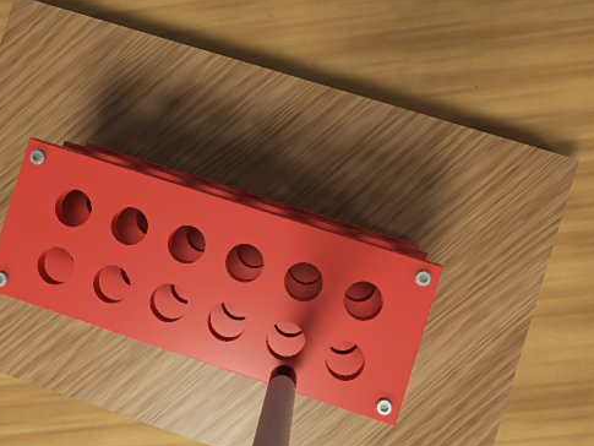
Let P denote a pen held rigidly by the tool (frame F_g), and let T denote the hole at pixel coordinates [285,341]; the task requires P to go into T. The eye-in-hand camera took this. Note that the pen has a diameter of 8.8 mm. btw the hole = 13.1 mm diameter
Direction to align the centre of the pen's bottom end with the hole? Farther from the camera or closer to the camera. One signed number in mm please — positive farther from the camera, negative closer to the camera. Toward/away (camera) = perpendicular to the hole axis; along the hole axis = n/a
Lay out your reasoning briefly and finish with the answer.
Leading end at [283, 377], hole at [285, 341]
Gap along the axis ≈ 4.8 mm
Pushed straight in, it lands at [284, 371]
Its miss has a component of 29.3 px farther from the camera
Scale that way ≈ 3.0 px/mm
Offset = 29.3 / 3.0 = 9.8 mm
Answer: -9.8
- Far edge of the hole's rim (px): [281, 360]
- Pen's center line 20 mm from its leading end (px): [278, 406]
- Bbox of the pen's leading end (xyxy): [273, 366, 294, 387]
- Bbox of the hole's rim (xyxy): [266, 321, 304, 361]
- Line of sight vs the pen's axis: 23 degrees
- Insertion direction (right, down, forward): [0.06, 0.02, 1.00]
